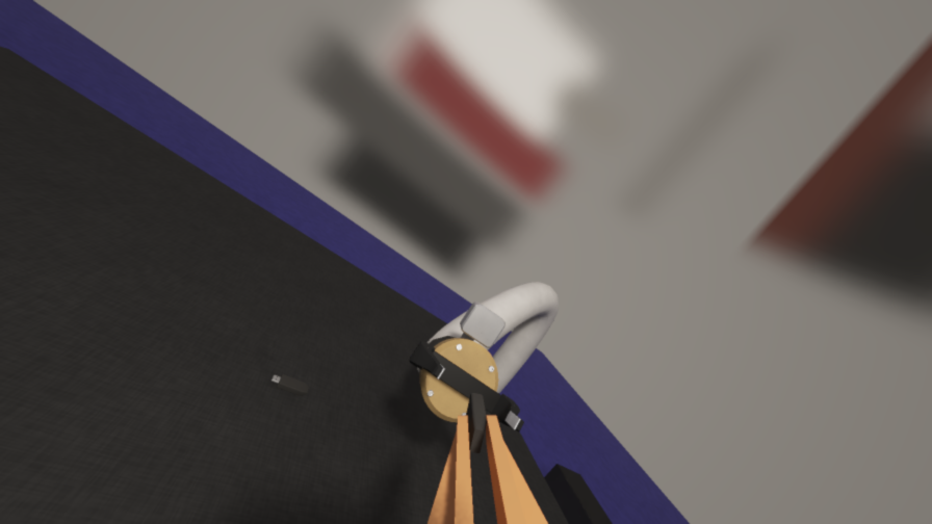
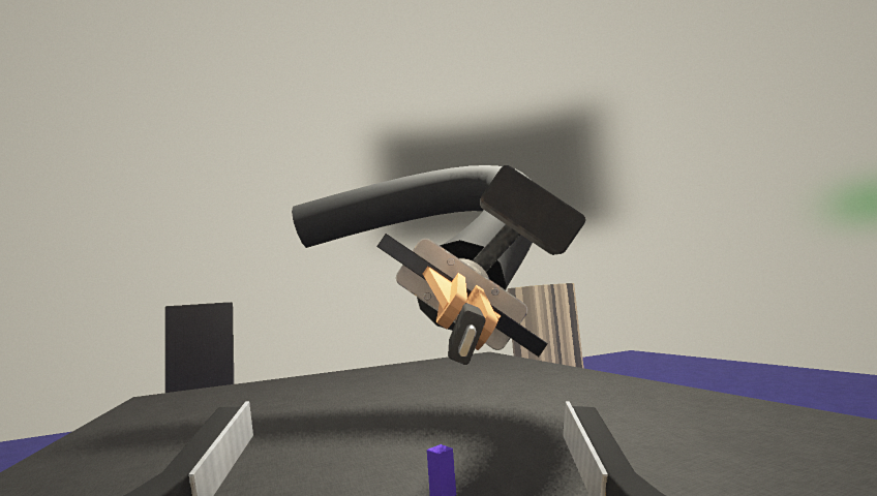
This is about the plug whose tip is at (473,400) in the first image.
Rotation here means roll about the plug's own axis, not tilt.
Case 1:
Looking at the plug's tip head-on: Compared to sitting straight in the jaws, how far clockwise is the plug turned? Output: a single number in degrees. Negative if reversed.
-12
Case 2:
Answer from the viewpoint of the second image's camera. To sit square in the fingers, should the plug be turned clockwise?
Yes
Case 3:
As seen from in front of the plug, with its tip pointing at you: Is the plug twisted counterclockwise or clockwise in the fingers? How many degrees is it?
12° counterclockwise
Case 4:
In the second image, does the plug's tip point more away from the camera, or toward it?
Toward
